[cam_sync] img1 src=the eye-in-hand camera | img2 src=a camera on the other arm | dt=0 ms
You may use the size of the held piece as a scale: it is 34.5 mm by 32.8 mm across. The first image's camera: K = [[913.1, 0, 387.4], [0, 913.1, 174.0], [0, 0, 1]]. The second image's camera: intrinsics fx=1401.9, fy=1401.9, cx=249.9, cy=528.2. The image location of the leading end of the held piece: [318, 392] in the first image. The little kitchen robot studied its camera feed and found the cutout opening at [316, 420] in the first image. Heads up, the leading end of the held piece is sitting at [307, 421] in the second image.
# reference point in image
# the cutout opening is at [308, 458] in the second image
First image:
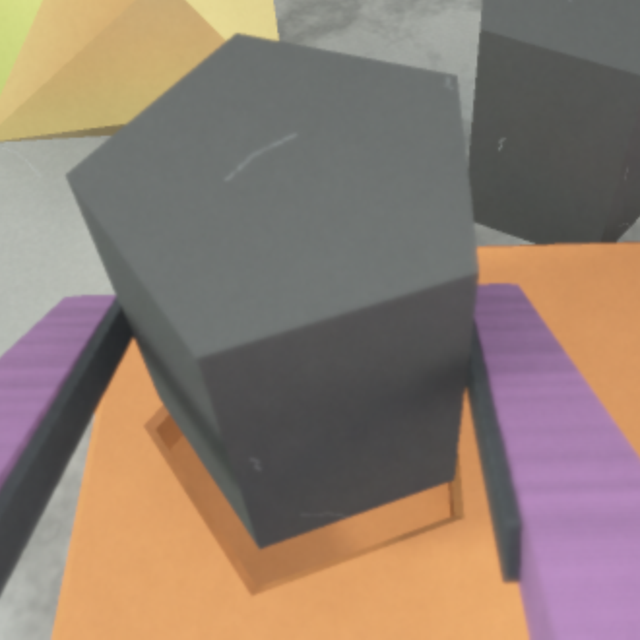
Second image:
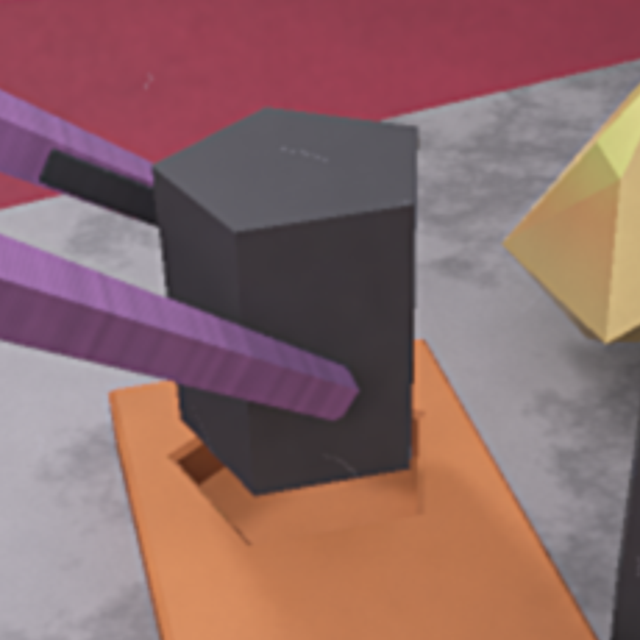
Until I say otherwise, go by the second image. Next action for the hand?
It's lined up and straight, so guide it straight in.
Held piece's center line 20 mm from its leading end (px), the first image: [305, 295]
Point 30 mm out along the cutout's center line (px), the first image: [294, 278]
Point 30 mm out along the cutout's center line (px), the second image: [300, 274]
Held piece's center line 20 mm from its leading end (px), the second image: [302, 296]
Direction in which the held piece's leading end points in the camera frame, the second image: [0.06, 0.77, 0.64]
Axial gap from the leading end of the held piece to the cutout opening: 7.1 mm
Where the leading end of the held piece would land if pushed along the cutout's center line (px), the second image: [308, 461]
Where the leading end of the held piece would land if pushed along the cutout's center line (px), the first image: [322, 420]
